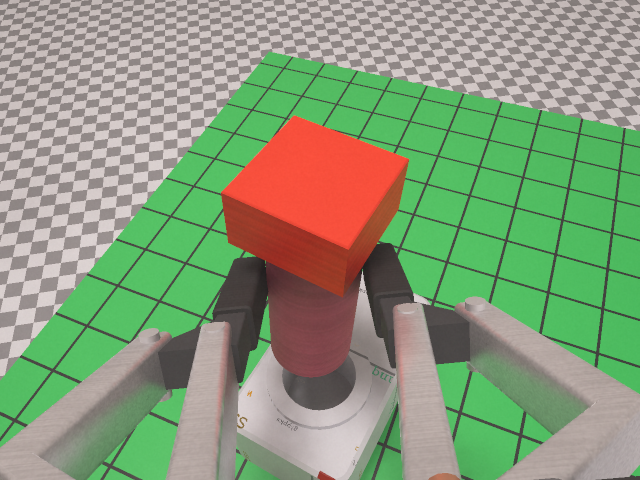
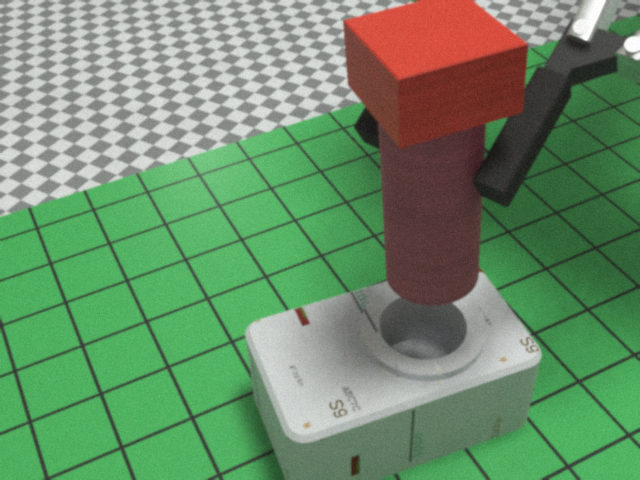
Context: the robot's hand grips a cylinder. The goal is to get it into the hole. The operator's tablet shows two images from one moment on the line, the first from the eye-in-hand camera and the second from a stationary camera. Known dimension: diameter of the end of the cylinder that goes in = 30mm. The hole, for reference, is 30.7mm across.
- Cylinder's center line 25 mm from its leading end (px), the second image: (431, 213)
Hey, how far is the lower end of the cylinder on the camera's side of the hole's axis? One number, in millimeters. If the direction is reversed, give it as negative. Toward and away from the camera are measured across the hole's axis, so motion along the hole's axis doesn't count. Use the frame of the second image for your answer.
+1.8
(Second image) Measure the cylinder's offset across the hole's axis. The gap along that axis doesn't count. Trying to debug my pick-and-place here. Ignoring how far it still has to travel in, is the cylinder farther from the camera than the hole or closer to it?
Closer
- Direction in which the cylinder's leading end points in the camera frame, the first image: [-0.03, 0.63, 0.77]
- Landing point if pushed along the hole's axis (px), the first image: (313, 373)
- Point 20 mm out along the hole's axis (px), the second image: (425, 285)
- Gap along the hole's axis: 28.0 mm
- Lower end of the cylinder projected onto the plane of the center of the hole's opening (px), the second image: (427, 329)
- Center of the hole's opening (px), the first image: (319, 374)
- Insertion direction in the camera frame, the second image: [0.03, 0.73, 0.68]
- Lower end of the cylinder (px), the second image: (431, 272)
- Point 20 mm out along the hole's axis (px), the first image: (317, 351)
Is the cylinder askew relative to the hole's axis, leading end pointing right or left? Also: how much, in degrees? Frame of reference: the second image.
3° right
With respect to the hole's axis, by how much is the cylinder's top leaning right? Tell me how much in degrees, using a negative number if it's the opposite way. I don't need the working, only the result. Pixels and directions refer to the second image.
-3
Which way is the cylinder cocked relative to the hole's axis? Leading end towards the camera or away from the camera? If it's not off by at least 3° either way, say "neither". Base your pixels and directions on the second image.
neither
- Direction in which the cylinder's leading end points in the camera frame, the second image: [0.09, 0.75, 0.65]
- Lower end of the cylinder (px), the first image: (310, 340)
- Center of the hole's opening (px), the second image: (422, 325)
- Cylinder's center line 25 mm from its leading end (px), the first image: (312, 304)
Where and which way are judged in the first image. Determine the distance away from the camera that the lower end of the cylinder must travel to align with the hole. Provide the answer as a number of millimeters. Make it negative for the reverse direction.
-0.8
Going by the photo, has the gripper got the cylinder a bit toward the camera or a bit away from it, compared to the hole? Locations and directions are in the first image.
A bit away from the camera, 0.8 mm.
